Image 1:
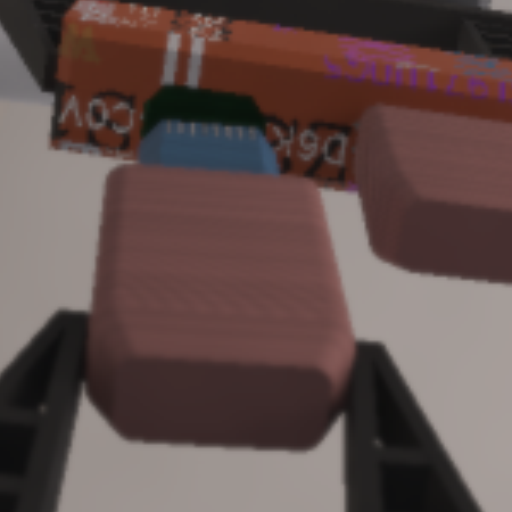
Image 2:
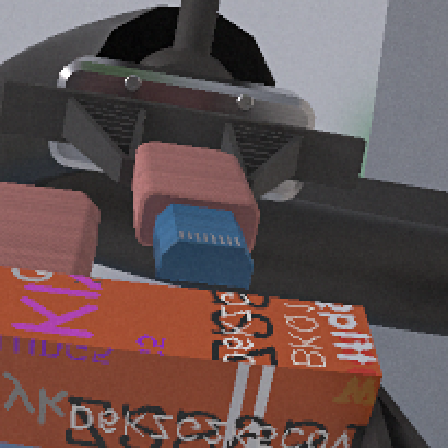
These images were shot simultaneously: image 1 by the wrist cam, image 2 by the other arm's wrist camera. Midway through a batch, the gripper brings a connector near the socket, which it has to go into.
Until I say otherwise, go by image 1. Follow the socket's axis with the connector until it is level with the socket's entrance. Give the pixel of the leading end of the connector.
(213, 109)
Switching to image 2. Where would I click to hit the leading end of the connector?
(207, 263)
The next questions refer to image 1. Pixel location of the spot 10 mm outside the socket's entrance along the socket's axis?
(201, 137)
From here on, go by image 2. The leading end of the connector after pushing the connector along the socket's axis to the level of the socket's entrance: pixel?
(208, 335)
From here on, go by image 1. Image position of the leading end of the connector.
(207, 153)
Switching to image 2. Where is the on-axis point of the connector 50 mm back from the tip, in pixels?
(185, 170)
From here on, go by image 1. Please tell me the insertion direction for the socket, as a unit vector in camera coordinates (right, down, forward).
[-0.03, -0.19, 0.98]
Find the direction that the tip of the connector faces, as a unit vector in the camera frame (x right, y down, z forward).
[-0.09, -0.31, 0.95]
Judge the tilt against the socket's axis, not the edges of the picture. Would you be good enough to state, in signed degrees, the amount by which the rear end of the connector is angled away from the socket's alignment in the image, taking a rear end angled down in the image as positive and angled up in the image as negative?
+7°
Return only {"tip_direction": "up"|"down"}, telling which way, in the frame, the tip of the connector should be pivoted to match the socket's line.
{"tip_direction": "down"}
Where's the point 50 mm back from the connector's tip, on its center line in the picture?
(220, 375)
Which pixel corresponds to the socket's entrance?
(204, 118)
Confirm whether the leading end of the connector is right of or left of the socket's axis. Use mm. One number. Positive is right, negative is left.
+1
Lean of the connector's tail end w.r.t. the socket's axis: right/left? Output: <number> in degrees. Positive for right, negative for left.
+3
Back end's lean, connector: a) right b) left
a
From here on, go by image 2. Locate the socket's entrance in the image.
(213, 343)
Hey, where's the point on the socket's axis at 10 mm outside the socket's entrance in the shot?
(212, 307)
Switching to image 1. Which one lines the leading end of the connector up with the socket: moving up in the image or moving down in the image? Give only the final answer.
Down
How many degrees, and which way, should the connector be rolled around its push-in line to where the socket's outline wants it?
3° clockwise.
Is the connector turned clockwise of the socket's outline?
No.
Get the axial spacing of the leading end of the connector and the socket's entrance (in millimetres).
21 mm
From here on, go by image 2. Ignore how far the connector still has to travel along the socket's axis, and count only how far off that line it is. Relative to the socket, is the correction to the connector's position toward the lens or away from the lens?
Away from the lens
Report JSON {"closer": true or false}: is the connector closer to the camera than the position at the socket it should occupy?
{"closer": true}
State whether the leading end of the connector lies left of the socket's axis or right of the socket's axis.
Left
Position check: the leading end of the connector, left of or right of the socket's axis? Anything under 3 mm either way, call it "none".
none
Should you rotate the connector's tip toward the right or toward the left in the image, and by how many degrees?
Toward the left, 5°
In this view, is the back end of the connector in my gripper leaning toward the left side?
Yes
